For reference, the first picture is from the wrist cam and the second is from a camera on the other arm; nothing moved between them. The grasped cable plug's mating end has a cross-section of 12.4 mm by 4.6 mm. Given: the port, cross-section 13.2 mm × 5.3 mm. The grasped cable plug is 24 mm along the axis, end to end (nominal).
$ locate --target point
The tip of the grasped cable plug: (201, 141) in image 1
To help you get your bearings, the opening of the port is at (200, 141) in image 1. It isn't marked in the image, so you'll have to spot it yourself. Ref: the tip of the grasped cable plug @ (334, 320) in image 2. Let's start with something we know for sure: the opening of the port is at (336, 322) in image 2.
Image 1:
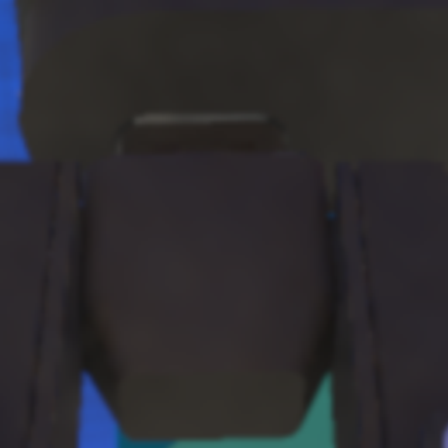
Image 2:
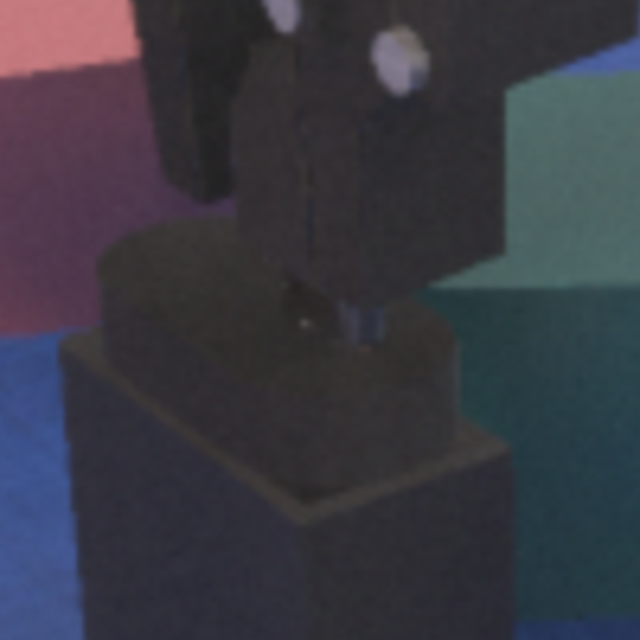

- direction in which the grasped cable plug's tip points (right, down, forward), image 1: [-0.02, -0.74, 0.67]
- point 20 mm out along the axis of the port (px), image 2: (327, 107)
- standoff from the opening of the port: 0 mm
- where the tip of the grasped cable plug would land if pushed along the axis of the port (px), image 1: (201, 140)

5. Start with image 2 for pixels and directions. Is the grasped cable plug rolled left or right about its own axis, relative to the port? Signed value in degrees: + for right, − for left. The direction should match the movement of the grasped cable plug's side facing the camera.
0
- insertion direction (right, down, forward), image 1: [-0.02, -0.74, 0.67]
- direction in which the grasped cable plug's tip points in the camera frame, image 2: [0.02, 0.94, 0.35]
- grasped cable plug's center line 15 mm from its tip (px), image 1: (207, 295)
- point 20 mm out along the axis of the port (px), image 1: (208, 352)
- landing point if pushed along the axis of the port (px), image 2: (334, 322)
